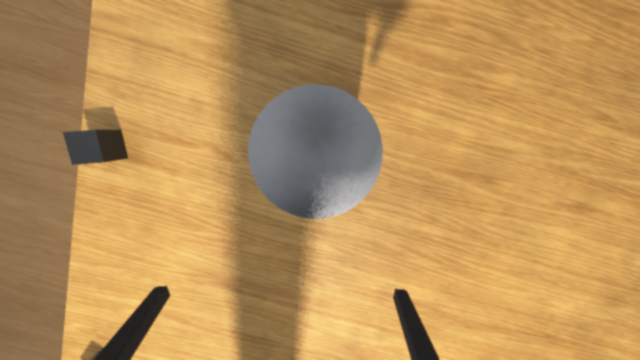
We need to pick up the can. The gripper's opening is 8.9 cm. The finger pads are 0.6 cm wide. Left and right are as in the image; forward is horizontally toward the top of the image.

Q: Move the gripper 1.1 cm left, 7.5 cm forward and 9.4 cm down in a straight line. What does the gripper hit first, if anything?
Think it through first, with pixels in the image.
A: Path of the gripper's tip: (281, 291) to (282, 110)
Height above the table: 15.6 cm to 6.2 cm
After 4.8 cm, a finger hits the can at (368, 190).
Answer: The can
